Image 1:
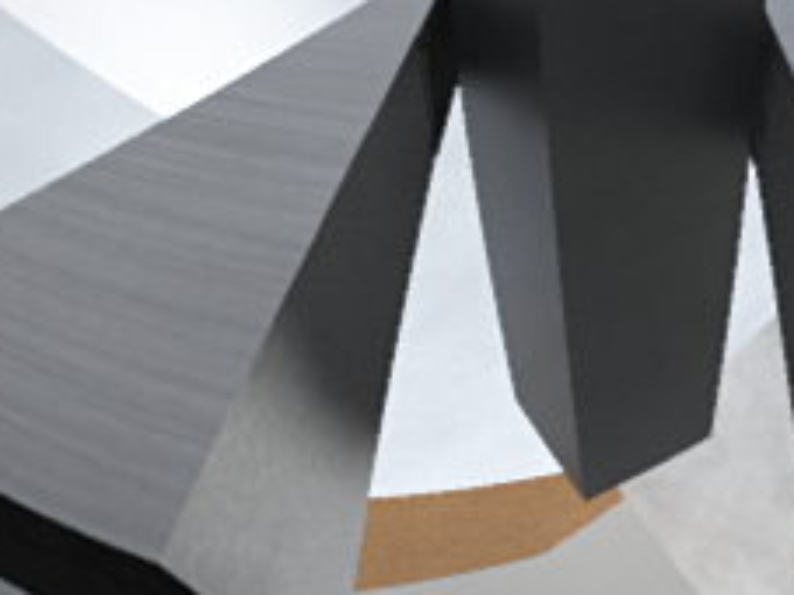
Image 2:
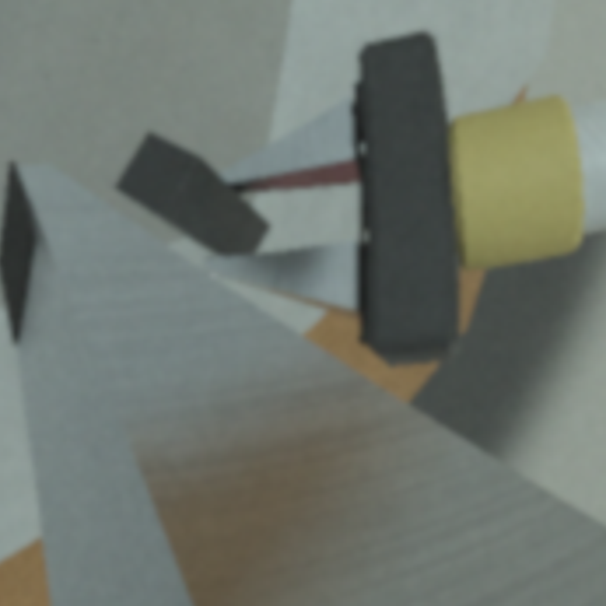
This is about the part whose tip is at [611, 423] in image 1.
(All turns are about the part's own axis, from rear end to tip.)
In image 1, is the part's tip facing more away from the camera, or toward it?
Away

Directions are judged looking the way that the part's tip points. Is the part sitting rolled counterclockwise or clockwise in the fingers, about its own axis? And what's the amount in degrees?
Counterclockwise, 31 degrees

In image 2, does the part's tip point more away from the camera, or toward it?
Toward

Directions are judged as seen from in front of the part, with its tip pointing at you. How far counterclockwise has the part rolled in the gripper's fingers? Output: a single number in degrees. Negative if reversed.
-31

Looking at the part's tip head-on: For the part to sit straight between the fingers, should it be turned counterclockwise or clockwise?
Counterclockwise
